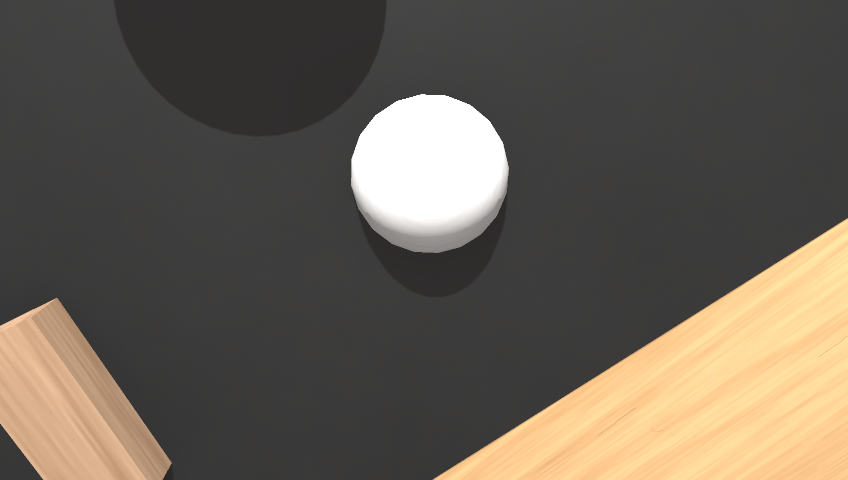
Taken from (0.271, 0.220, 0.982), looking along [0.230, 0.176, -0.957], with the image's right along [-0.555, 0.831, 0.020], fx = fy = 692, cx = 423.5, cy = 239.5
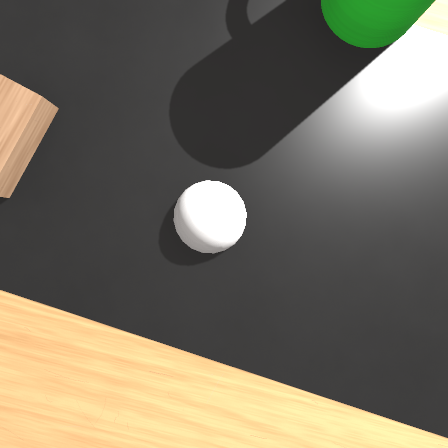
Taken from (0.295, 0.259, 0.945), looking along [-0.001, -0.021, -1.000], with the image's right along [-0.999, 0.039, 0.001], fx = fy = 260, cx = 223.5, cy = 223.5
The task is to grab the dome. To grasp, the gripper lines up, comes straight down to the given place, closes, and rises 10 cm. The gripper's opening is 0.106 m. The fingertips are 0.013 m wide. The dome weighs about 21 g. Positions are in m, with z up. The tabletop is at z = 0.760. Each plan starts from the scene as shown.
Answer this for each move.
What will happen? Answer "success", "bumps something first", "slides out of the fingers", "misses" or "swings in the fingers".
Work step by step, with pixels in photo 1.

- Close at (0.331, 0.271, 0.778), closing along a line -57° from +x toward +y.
Open fingertips: (269, 288) and (605, 291)
Their height above the table: 0.018 m
Way in: clear.
Between the pads: nothing. They close 0.009 m to the side of it.
Answer: misses

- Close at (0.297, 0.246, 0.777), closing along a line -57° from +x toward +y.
Open fingertips: (255, 154) and (608, 159)
Their height above the table: 0.017 m
Way in: clear.
The fingers overlap it by 0.009 m from their tips.
They meet a corner or a slope.
That's too steep for friction to hold.
Answer: slides out of the fingers
